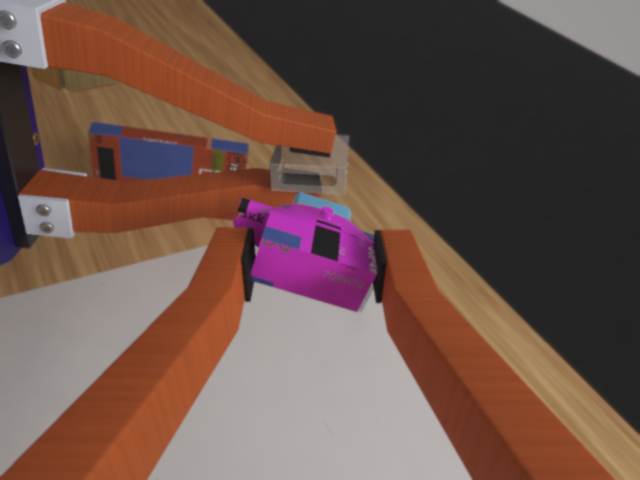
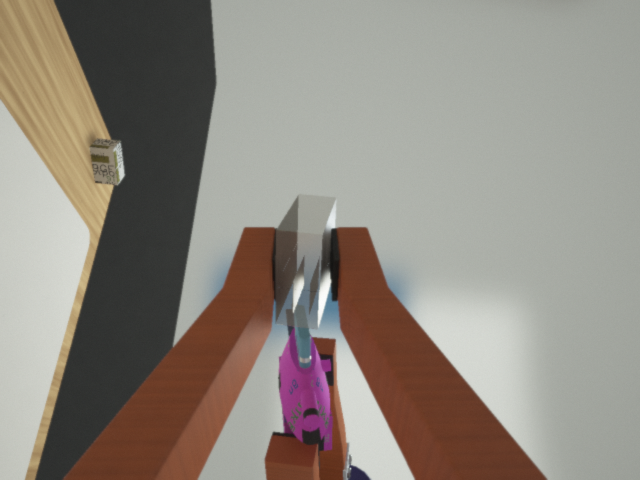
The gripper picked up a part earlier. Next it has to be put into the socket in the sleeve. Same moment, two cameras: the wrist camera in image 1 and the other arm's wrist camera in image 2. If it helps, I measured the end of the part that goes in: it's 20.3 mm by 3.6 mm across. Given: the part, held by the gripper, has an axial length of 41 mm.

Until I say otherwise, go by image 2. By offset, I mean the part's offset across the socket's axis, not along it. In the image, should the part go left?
No
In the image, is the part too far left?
Yes
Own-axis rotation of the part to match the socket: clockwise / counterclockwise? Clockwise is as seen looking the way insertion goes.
counterclockwise
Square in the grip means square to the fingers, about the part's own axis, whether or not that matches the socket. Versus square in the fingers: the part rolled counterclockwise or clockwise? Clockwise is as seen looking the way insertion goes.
clockwise
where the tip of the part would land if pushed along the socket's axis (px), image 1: (325, 186)
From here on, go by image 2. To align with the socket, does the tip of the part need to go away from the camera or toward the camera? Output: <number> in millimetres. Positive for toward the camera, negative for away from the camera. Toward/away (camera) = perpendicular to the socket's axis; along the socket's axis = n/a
6.9
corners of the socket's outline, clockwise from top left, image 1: (279, 172), (336, 175), (336, 186), (279, 183)
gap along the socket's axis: 12.4 mm
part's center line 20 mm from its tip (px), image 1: (318, 235)
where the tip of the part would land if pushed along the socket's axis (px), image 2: (302, 287)
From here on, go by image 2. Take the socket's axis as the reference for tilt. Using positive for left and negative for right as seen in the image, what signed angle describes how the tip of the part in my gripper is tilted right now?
2°
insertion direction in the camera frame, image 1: [0.08, -0.60, 0.80]
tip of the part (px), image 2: (301, 320)
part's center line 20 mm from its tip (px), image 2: (302, 369)
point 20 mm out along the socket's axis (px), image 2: (304, 353)
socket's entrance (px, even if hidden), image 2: (306, 300)
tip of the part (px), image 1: (323, 203)
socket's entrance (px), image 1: (307, 179)
